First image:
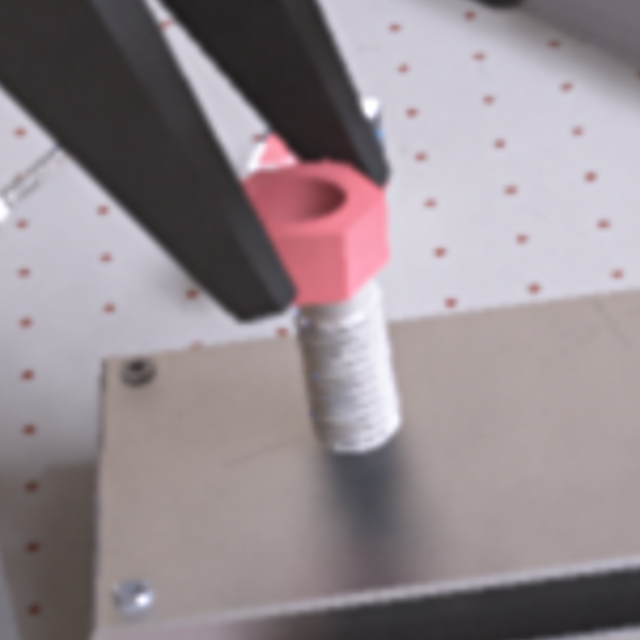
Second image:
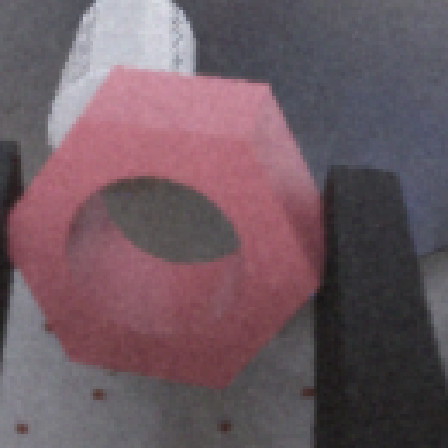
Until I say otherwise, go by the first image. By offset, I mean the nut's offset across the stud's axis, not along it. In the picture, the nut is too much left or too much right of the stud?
Too much left
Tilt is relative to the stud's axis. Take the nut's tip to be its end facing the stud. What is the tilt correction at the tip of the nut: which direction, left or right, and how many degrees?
Right, 5°
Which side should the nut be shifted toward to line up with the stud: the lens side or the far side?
the far side
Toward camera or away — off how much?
4.3 mm toward the camera.
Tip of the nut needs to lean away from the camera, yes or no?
Yes
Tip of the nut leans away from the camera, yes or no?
No
